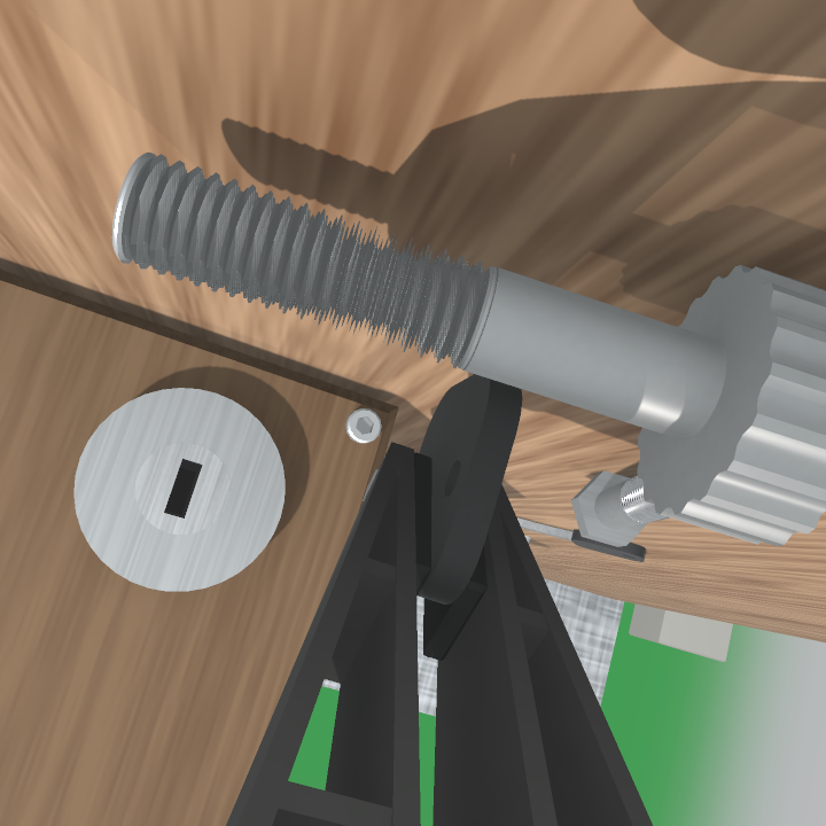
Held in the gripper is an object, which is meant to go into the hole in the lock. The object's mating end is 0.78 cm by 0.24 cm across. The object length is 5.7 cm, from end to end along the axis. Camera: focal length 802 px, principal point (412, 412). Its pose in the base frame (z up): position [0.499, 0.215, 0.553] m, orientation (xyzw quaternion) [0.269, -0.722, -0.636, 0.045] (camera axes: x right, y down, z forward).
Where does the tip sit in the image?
(372, 496)
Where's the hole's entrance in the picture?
(183, 488)
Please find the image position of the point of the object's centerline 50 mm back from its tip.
(462, 484)
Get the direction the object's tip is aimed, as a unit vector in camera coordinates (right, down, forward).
[-0.23, 0.12, 0.97]
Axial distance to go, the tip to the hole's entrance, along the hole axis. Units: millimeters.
Can't tell exactly from nearly end-on: about 0 to 10 mm. A side view would settle it.
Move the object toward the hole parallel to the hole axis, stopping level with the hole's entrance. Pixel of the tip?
(371, 496)
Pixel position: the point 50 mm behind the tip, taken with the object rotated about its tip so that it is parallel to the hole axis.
(489, 493)
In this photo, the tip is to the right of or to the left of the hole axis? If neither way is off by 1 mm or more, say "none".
right
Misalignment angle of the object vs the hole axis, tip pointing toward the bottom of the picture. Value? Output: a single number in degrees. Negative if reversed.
1.0
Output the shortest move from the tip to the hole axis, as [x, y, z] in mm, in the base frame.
[27.8, 5.0, 7.3]
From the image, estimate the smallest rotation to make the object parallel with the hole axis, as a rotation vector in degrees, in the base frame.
[0, 0, -3]
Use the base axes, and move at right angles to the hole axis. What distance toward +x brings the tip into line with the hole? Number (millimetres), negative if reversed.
27.8
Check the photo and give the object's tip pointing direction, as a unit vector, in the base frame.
[-0.24, 0.97, 0.00]
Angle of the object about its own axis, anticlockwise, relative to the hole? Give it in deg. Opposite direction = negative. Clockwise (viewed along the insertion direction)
-1.4
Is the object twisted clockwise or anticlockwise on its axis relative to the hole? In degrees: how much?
clockwise, 1.4°
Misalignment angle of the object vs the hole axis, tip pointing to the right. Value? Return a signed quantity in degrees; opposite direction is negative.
3.3
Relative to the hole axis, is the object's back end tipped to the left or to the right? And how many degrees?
left, 3.3°
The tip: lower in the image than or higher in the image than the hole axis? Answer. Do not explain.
lower
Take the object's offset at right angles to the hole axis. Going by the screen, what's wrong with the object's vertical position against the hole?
It's low
